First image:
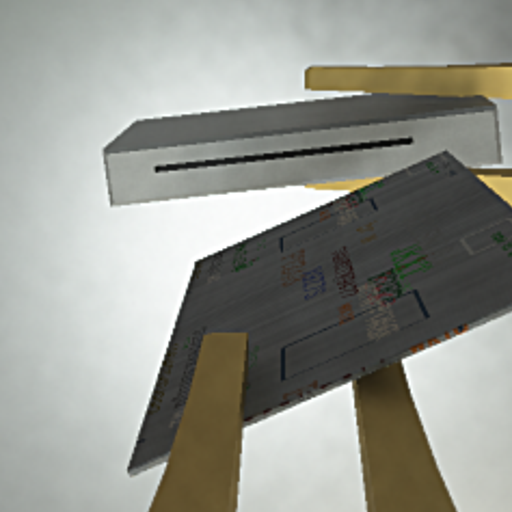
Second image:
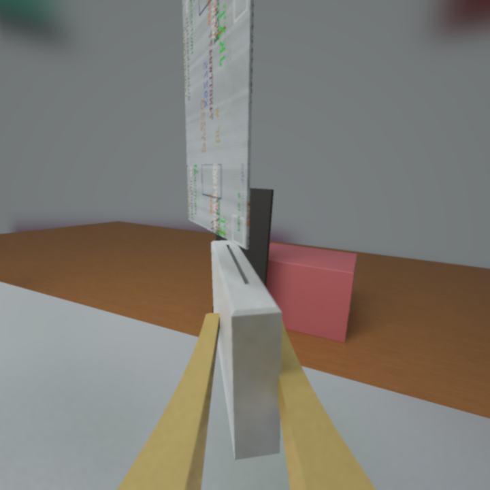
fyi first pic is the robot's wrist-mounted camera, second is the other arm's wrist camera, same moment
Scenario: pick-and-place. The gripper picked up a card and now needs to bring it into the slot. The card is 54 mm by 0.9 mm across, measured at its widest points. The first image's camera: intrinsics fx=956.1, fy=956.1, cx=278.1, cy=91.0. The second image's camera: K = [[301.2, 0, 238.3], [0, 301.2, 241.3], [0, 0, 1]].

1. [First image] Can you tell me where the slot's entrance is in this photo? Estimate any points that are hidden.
(283, 155)
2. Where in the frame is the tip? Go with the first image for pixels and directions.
(321, 207)
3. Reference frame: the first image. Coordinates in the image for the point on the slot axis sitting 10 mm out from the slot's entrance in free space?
(282, 164)
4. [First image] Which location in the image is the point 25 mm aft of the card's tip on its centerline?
(327, 238)
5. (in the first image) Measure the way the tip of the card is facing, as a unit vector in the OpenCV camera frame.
[0.00, -0.09, 1.00]
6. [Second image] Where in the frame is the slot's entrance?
(235, 259)
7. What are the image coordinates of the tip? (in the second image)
(212, 231)
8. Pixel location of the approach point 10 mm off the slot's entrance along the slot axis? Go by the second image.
(234, 234)
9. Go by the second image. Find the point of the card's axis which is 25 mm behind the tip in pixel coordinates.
(211, 157)
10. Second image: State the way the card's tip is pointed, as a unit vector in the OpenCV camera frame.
[-0.01, 0.97, 0.23]
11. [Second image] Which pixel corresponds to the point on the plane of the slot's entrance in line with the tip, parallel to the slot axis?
(213, 266)
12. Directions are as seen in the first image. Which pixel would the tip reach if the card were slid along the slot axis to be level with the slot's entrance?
(319, 192)
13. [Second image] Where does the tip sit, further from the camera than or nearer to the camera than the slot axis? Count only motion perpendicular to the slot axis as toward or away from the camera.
nearer
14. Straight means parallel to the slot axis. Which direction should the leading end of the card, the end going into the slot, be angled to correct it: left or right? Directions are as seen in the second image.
right
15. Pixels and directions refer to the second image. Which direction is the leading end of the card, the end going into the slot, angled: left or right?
left
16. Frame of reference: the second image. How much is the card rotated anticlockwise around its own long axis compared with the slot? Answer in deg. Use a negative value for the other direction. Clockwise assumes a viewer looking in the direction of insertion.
17
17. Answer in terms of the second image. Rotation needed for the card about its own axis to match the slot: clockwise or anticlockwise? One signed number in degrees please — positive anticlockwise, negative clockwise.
-17
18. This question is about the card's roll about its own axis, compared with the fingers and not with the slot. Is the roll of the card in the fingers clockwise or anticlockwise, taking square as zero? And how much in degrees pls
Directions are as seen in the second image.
anticlockwise, 23°
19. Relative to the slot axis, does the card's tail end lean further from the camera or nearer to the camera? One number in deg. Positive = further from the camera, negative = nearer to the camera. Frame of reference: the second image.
-1
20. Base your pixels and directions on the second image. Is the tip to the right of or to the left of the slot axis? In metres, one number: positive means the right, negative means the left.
-0.0082
